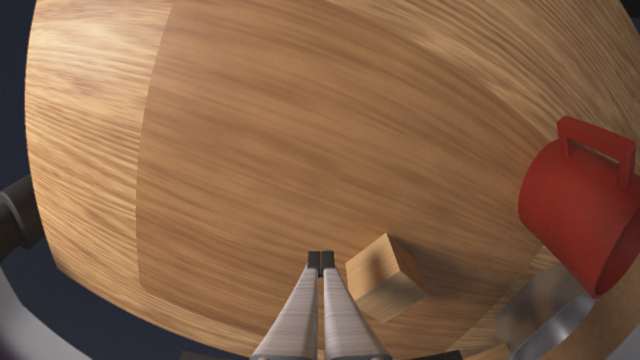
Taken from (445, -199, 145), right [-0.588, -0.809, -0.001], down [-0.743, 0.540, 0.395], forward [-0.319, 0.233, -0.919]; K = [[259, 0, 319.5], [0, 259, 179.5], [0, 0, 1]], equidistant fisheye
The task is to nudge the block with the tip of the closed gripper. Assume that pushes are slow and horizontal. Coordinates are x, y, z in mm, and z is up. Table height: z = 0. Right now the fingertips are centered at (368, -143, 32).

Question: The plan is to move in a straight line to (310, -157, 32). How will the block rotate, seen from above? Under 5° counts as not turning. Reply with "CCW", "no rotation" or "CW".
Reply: CCW

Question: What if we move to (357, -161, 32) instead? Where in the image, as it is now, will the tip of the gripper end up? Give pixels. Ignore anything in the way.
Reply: (357, 252)

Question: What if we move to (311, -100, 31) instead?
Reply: (318, 326)

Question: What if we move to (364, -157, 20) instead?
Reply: (343, 236)

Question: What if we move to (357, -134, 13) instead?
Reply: (318, 254)

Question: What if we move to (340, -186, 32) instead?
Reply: (408, 250)
